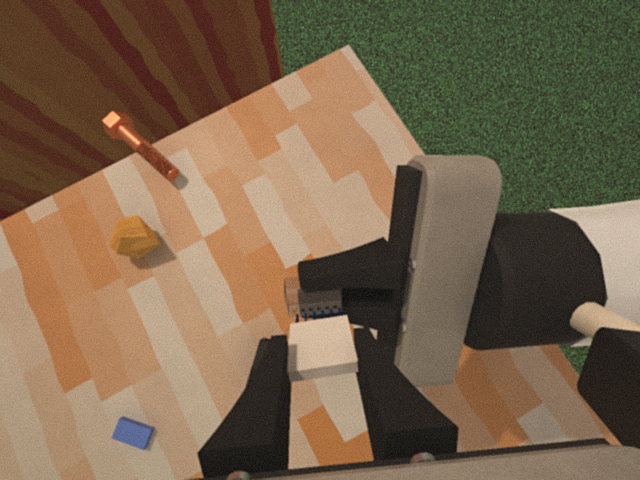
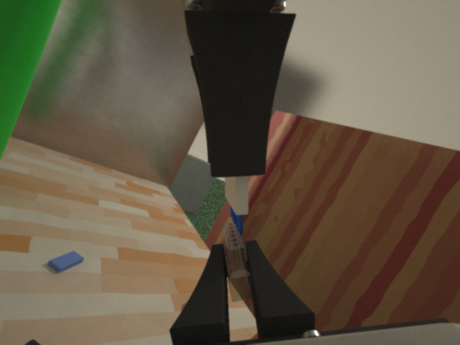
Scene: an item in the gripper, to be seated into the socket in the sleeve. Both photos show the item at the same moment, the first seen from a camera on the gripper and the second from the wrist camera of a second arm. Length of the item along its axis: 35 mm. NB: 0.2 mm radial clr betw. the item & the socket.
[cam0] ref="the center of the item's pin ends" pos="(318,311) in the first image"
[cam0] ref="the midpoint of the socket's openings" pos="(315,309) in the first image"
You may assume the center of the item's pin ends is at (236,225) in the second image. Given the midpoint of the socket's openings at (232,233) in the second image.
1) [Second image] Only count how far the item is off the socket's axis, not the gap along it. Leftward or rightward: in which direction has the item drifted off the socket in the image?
Rightward
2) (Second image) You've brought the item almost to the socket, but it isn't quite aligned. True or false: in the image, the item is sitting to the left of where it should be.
False
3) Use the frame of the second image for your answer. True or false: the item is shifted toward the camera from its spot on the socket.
True
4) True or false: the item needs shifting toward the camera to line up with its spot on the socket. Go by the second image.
False
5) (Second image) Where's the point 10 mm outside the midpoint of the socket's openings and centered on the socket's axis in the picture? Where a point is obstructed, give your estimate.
(230,211)
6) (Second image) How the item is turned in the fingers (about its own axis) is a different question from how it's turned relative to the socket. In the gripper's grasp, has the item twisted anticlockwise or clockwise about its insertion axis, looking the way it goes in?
Anticlockwise
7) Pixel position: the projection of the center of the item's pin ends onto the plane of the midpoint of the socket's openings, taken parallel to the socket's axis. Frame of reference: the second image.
(237,234)
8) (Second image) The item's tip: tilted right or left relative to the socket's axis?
Left
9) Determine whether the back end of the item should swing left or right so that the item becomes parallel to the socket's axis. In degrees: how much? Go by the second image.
4 degrees left
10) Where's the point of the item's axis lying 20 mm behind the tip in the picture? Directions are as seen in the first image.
(320,342)
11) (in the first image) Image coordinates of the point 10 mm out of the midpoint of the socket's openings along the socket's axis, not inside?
(316,324)
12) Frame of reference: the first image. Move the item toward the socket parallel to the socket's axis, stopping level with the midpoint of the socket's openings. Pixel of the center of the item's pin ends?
(317,305)
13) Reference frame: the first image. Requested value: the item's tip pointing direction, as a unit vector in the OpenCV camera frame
[-0.05, -0.32, 0.95]
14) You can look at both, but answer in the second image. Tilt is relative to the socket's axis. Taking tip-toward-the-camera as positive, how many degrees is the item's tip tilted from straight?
2 degrees
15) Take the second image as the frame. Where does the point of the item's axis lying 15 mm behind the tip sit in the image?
(235,190)
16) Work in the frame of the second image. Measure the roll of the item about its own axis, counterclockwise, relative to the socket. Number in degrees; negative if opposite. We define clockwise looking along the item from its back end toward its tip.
4
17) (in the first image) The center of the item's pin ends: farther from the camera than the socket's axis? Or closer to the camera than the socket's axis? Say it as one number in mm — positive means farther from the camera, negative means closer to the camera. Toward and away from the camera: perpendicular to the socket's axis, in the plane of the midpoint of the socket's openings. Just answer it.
-1.7
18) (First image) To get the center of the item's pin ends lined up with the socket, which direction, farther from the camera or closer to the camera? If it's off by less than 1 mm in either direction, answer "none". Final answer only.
Farther
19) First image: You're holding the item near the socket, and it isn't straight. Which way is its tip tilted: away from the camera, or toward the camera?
away
